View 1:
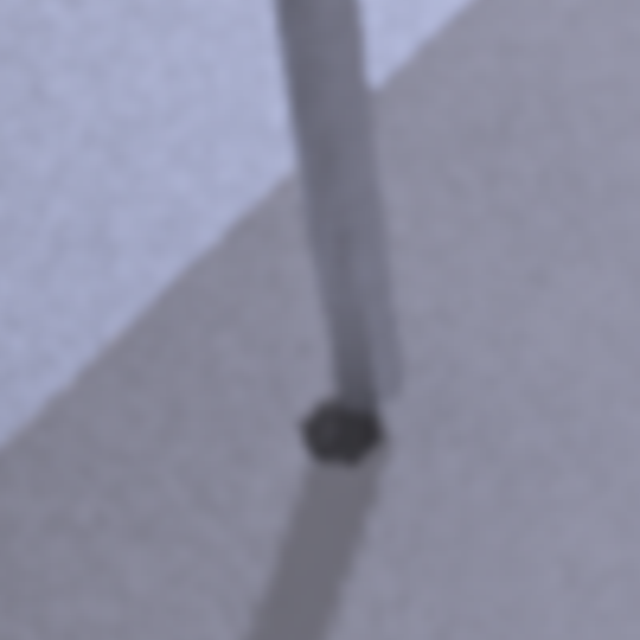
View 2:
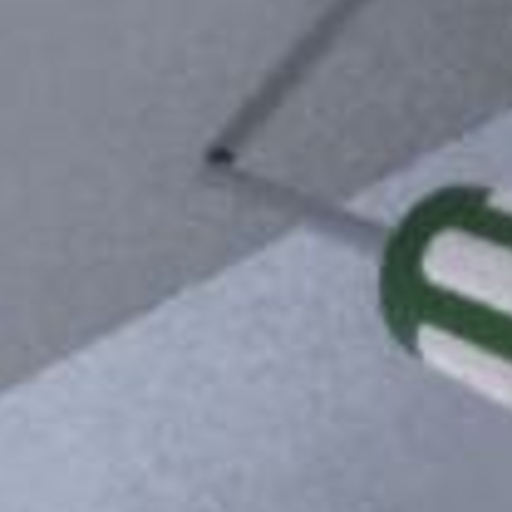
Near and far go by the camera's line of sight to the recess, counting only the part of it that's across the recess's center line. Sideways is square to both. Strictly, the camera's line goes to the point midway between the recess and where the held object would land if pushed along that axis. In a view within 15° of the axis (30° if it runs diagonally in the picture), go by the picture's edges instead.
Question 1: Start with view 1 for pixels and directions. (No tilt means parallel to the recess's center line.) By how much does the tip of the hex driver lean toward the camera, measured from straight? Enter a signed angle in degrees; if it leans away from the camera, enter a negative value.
-3°
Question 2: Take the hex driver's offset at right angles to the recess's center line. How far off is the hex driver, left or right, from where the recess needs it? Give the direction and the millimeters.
1.6 mm right
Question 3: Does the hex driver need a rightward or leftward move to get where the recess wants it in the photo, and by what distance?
Leftward, 1.6 mm
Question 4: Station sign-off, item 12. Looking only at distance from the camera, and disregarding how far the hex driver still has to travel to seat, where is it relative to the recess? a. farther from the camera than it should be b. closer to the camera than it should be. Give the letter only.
a
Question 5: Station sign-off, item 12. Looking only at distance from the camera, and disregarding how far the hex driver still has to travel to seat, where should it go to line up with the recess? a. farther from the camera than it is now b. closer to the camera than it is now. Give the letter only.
b
